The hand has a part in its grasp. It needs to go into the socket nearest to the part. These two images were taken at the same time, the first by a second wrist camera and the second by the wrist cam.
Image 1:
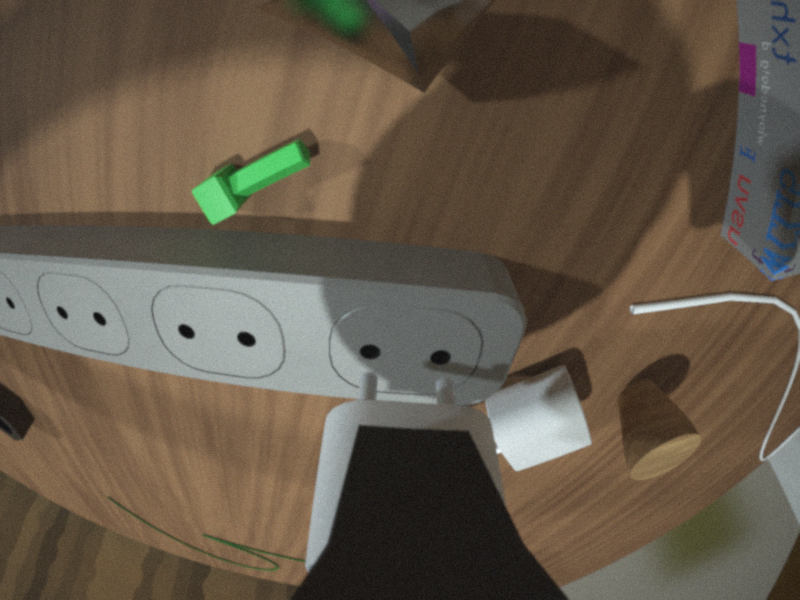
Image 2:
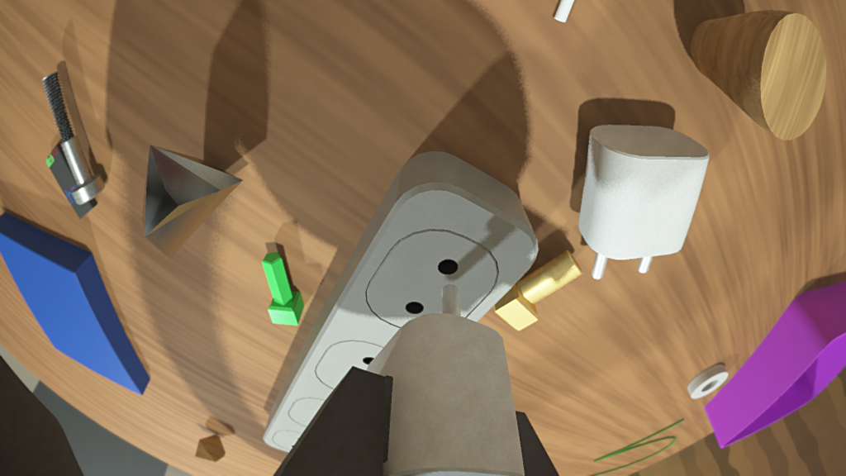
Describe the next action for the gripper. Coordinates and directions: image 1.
It's lined up and straight, so push it straight in.
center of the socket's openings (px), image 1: x=405, y=355
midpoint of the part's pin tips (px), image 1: x=406, y=379
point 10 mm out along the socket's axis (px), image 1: x=406, y=383
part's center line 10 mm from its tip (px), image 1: x=407, y=411
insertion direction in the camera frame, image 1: [0.00, -0.59, 0.81]
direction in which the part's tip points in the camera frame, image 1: [0.00, -0.59, 0.81]
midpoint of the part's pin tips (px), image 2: x=430, y=310
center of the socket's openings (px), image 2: x=430, y=288
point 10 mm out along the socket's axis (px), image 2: x=430, y=314
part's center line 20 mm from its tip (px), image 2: x=431, y=373
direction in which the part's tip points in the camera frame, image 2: [0.00, -0.59, 0.81]
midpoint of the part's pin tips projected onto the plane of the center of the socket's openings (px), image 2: x=430, y=288
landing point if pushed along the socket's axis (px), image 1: x=406, y=355
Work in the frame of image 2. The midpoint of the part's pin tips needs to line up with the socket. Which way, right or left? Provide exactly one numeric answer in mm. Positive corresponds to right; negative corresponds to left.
-0.1
